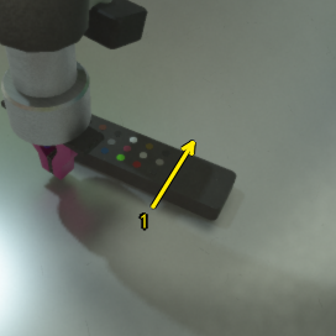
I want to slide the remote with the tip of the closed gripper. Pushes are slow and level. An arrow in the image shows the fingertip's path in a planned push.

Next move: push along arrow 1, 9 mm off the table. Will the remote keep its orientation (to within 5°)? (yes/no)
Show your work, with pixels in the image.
The push goes from (153, 206) to (192, 142).
In the image, it goes mostly up.
The center of mass is at (138, 160).
The push's line passes right of the center of mass.
Pushing up, right of the center of mass, turns it counterclockwise.
Answer: no
